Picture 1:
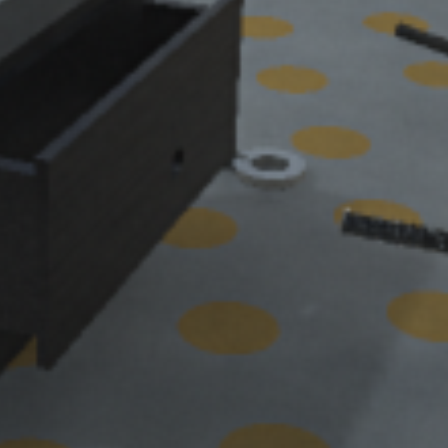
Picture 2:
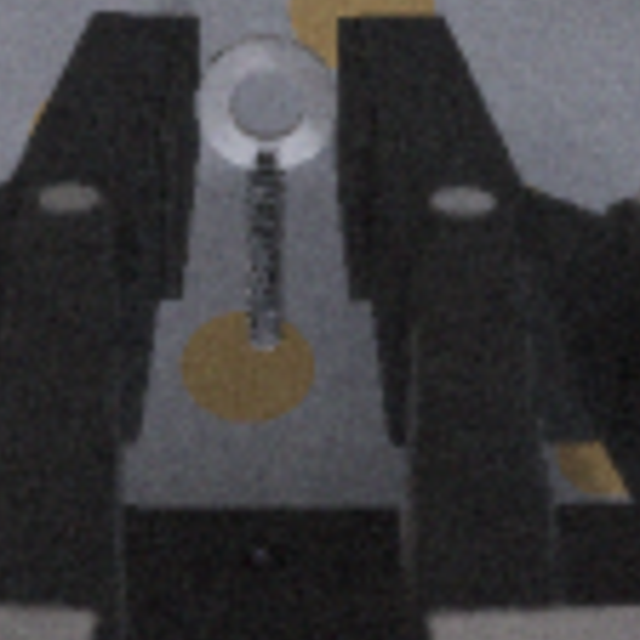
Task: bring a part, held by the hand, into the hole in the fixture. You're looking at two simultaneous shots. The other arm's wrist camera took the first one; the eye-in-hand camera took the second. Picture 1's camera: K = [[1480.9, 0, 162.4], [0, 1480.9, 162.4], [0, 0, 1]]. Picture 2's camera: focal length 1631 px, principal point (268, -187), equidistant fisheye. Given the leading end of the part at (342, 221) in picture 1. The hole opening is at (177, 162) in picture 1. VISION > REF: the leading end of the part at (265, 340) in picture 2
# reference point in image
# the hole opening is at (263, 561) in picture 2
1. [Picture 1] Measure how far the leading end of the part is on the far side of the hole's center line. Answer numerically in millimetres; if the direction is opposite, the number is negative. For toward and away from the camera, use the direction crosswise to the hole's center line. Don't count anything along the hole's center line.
2.1
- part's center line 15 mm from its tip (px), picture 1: (438, 240)
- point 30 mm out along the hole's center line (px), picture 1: (359, 197)
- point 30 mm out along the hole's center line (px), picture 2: (265, 344)
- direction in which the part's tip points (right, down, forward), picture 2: [-0.01, 0.98, 0.19]
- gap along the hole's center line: 27.8 mm
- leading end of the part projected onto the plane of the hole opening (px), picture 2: (263, 538)
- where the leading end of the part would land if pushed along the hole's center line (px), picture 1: (176, 188)
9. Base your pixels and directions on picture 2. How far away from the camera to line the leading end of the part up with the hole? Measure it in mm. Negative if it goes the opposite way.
-4.6
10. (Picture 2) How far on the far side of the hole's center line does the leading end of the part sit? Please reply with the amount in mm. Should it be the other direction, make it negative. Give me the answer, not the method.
4.6
